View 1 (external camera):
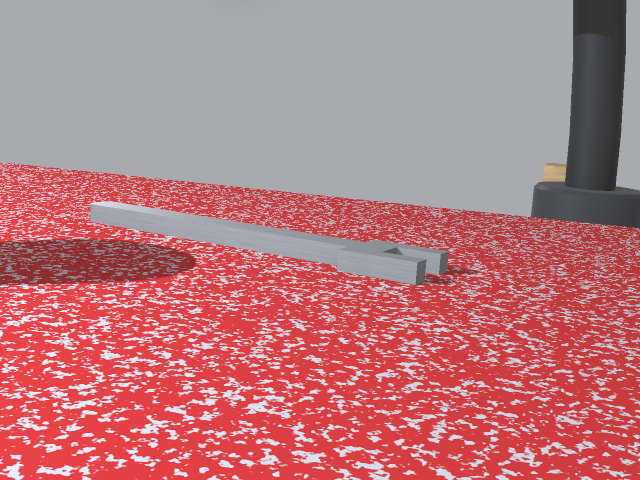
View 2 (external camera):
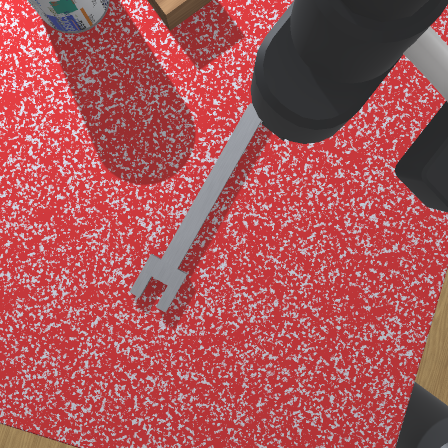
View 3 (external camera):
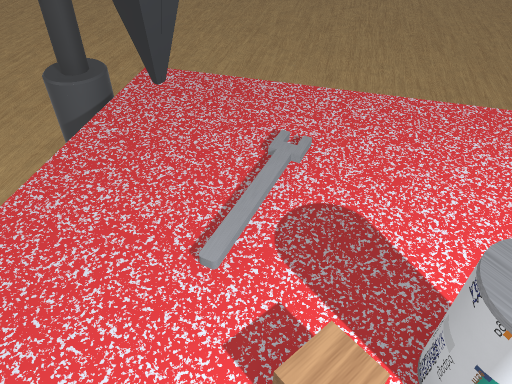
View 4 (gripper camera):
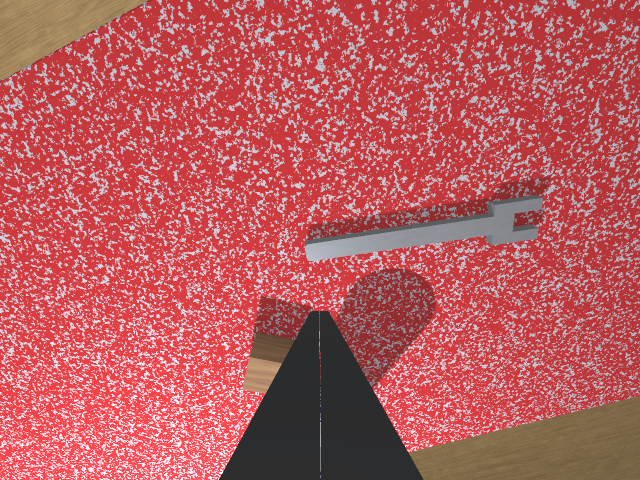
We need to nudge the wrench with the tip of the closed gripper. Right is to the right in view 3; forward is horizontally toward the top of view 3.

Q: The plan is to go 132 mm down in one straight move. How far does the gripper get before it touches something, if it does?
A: All the way
